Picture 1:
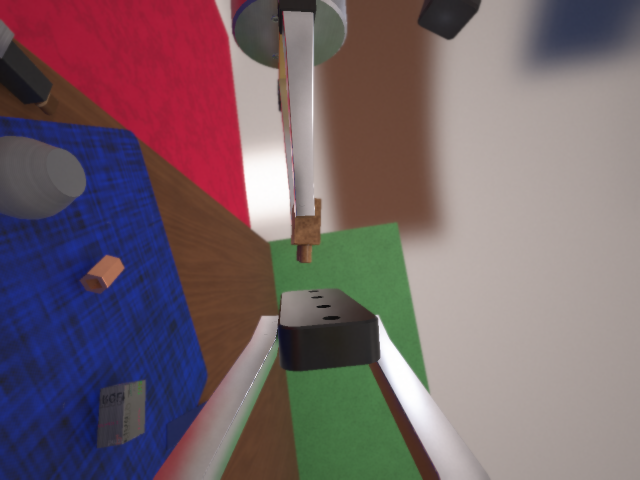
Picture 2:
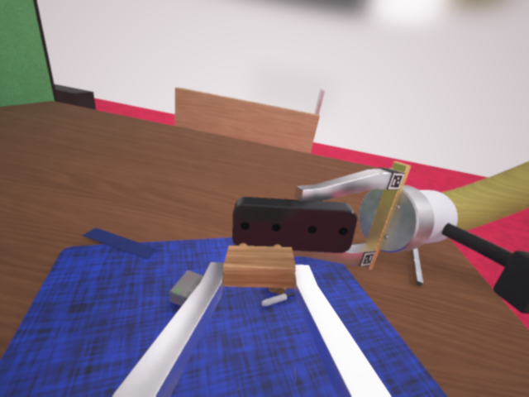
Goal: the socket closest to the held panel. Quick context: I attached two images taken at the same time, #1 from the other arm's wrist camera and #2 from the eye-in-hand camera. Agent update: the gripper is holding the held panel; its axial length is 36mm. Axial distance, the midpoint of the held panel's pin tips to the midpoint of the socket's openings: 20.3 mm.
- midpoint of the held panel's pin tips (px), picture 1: (303,261)
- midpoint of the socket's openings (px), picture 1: (315,294)
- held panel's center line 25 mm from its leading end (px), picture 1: (304,221)
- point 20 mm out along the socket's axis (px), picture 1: (313,261)
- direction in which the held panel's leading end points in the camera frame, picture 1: [-0.03, 1.00, -0.04]
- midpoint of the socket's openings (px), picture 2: (260,226)
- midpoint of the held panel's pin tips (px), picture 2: (260,247)
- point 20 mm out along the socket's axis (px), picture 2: (260,240)
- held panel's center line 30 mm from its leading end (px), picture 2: (259,271)
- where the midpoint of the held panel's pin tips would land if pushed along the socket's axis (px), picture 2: (260,233)
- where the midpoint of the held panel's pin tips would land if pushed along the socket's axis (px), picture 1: (305,295)
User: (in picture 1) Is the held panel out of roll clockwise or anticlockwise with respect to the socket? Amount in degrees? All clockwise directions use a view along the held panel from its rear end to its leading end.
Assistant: anticlockwise, 1 deg
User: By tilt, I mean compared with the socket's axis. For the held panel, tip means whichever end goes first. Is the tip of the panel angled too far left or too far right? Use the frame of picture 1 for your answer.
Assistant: Too far left
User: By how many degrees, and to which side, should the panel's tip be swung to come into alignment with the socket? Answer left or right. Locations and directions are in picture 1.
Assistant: 5 degrees, right
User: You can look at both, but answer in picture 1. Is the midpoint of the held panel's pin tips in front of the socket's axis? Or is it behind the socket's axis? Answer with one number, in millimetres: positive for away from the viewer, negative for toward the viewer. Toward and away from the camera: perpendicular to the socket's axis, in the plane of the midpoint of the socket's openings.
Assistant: -0.9
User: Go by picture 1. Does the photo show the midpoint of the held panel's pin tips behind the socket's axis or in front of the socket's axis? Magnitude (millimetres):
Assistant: in front, 0.9 mm
